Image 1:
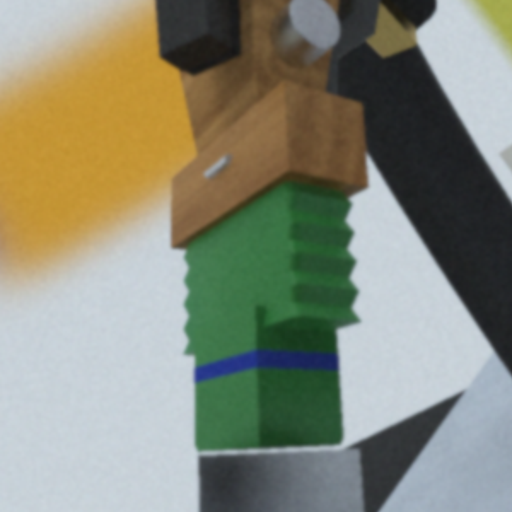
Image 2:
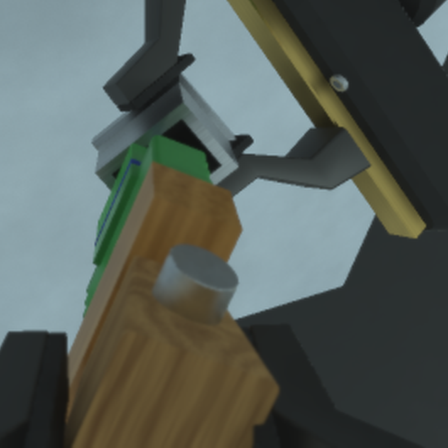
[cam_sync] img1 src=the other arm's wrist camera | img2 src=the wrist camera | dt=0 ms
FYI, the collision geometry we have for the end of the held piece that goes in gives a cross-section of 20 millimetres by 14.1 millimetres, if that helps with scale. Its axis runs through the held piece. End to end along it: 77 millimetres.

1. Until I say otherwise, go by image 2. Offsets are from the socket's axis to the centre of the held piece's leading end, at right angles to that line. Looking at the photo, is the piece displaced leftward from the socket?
Yes

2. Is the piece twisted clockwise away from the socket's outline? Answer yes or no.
No

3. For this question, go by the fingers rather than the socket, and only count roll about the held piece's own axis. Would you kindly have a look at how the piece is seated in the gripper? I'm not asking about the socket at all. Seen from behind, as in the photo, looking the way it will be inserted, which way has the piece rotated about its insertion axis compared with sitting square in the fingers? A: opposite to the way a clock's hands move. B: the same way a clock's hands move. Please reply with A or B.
B

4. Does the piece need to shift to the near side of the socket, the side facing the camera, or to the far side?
near

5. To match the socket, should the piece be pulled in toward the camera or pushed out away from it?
Pulled in
